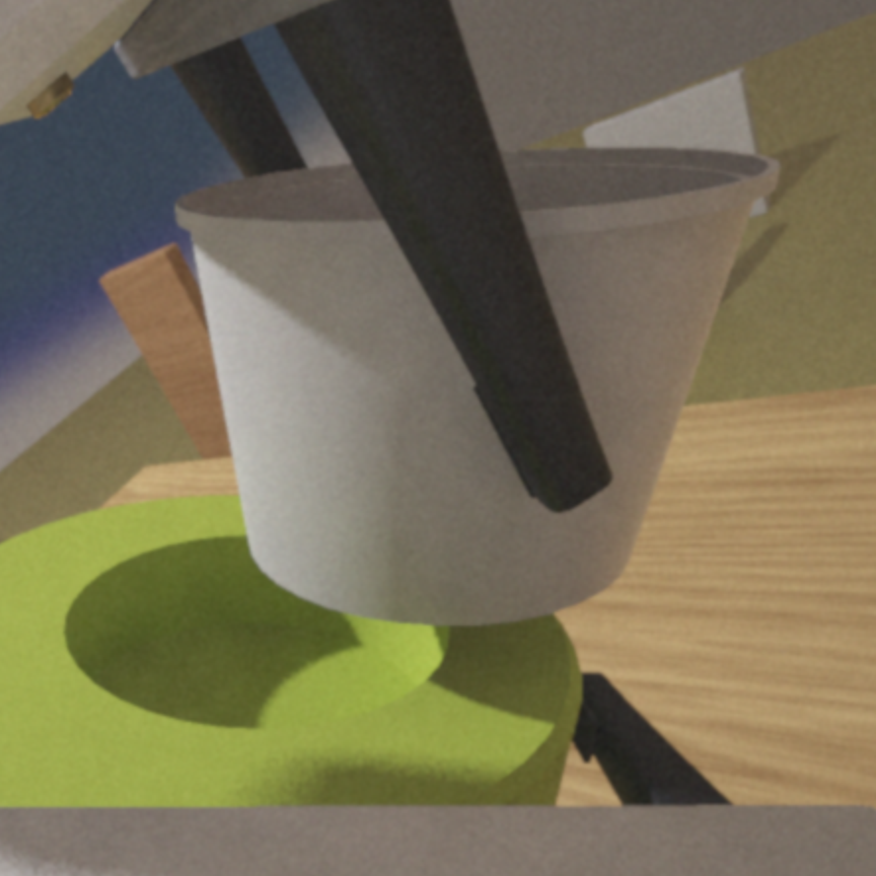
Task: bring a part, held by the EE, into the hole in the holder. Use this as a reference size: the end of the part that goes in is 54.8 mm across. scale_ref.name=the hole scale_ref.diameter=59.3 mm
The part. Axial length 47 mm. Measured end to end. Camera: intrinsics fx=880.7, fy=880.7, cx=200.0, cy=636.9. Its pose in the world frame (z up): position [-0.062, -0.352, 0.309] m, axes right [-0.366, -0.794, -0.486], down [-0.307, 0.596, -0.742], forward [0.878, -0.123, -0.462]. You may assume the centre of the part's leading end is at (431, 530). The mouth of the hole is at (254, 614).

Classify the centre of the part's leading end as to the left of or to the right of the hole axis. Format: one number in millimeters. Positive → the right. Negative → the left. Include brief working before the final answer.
Leading end at (431, 530), hole at (254, 614)
Gap along the axis ≈ 13.0 mm
Pushed straight in, it lands at (422, 605)
Its miss has a component of 167.0 px to the right
Scale that way ≈ 6.44 px/mm
Offset = 167.0 / 6.44 = 25.9 mm
Final answer: 25.9

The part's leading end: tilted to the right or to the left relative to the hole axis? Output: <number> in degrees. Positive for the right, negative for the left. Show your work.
Leading end at (431, 530)
20 mm back along its center line: (439, 398)
If it were straight, that would be at (447, 397)
The difference has a component of 8.2 px to the left
At about 7.44 px/mm, that's 8.2 / 7.44 = 1.1 mm
Its tail end leans asin(1.1 / 20) = 3° that way, so its leading end points to the right
Final answer: 3

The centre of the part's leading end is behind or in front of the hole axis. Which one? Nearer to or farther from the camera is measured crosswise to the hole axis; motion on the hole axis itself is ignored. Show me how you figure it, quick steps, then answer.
Leading end at (431, 530), hole at (254, 614)
Gap along the axis ≈ 13.0 mm
Pushed straight in, it lands at (422, 605)
Its miss has a component of 18.5 px away from the viewer
Scale that way ≈ 3.11 px/mm
Offset = 18.5 / 3.11 = 5.9 mm
Final answer: Behind

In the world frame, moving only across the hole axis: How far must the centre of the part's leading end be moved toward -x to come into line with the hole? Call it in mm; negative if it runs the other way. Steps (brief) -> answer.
Move to the right ≈ -25.9 mm, along [-0.52, -0.72, -0.46]
Move away from the viewer ≈ -5.9 mm, along [0.84, -0.54, -0.09]
x: -25.9 × -0.52 + -5.9 × 0.84 = 8.5 mm
Final answer: -8.5

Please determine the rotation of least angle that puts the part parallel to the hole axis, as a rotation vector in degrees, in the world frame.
[3, -1, 0]

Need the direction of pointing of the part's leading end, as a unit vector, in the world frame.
[0.18, 0.37, -0.91]

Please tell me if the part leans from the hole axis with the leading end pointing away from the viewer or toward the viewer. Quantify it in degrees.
Away, 1°

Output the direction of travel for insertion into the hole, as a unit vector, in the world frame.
[0.18, 0.43, -0.88]

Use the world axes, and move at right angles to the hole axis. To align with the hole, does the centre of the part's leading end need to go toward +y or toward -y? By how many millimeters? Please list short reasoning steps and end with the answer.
Move to the right ≈ -25.9 mm, along [-0.52, -0.72, -0.46]
Move away from the viewer ≈ -5.9 mm, along [0.84, -0.54, -0.09]
y: -25.9 × -0.72 + -5.9 × -0.54 = 21.8 mm
Final answer: +y, 21.8 mm

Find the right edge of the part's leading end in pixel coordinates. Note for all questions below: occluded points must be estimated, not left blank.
(626, 529)

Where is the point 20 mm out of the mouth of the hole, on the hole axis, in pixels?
(255, 494)
